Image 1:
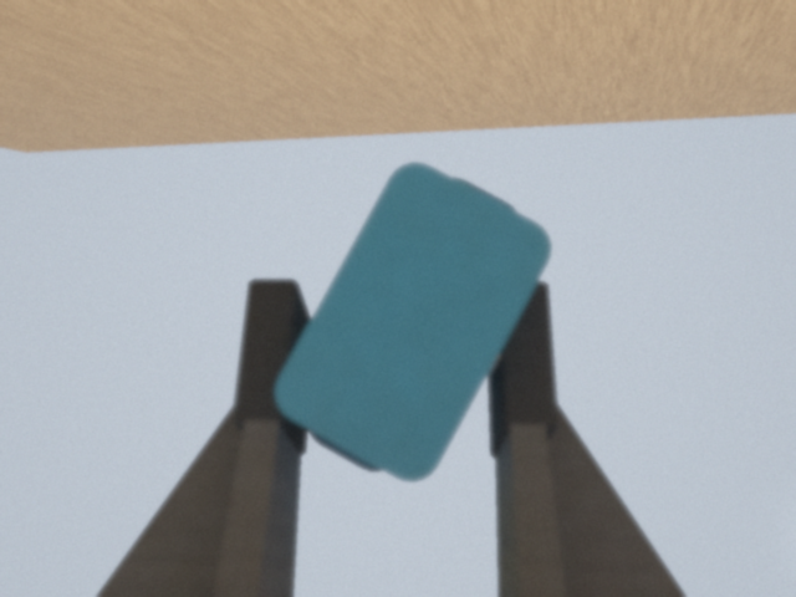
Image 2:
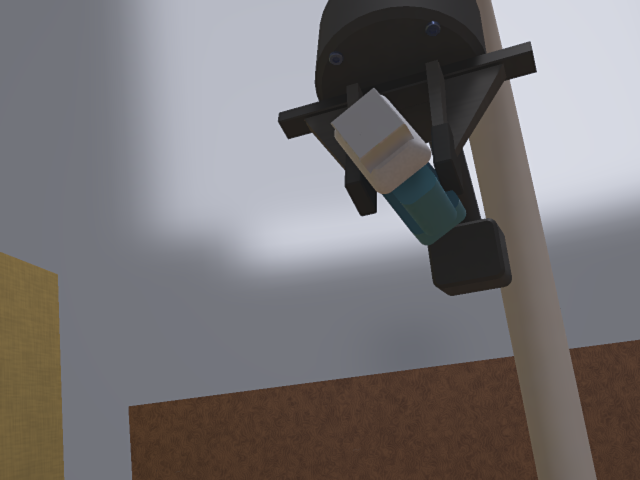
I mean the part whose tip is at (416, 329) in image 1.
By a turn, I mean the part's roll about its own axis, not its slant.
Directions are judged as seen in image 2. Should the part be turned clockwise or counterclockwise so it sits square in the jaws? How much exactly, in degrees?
28° clockwise

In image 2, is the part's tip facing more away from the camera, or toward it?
Toward

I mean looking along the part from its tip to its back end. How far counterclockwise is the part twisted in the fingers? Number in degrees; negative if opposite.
+28
